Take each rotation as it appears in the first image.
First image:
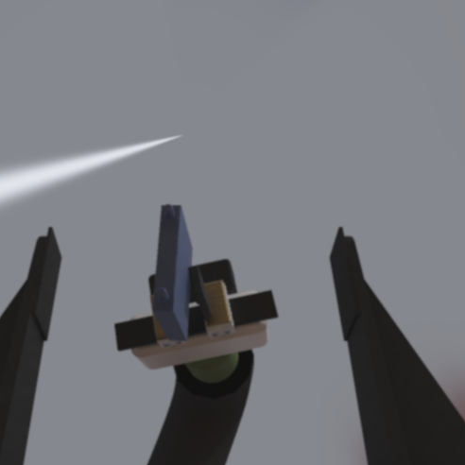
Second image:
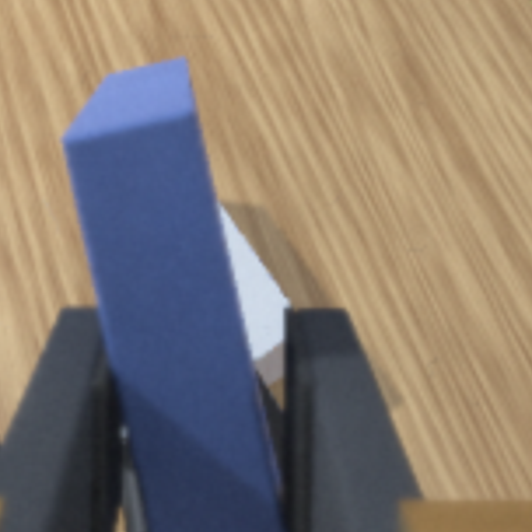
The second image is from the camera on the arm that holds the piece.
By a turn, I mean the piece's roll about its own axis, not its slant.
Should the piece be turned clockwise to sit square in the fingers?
no
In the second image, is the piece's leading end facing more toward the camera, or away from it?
away
